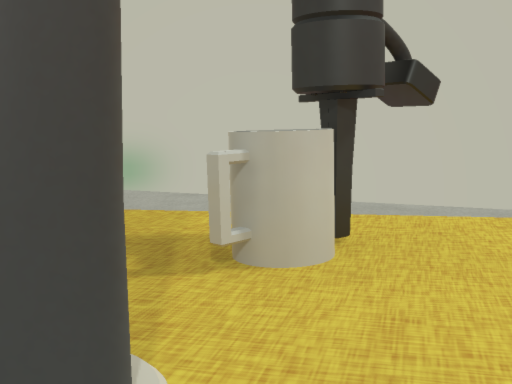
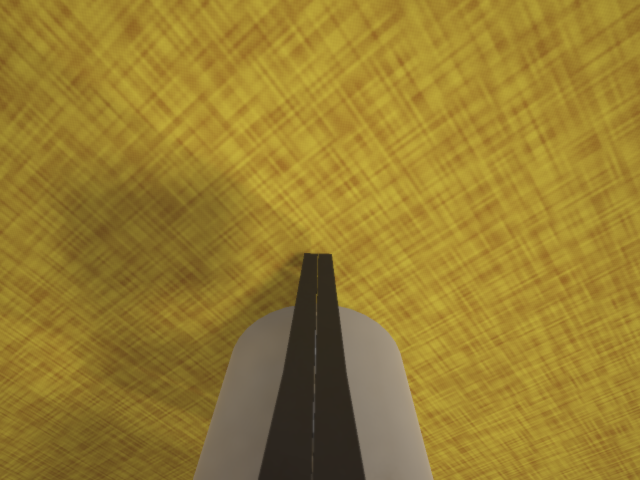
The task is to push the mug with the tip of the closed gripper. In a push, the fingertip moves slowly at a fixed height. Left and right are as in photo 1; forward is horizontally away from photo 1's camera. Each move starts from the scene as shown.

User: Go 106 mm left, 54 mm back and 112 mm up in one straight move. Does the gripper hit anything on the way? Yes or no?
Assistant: Yes

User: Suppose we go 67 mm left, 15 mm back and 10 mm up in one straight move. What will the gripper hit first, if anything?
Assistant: The mug

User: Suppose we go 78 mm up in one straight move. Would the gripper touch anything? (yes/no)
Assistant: no

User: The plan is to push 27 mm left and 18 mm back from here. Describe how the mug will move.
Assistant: It slides along with almost no turn.

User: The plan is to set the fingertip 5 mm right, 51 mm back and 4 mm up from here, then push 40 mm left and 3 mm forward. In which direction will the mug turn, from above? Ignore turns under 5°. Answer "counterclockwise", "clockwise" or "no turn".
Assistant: clockwise

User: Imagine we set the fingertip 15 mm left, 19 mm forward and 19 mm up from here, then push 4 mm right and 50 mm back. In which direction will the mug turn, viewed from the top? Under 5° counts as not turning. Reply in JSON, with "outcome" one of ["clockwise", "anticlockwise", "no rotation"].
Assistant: {"outcome": "clockwise"}
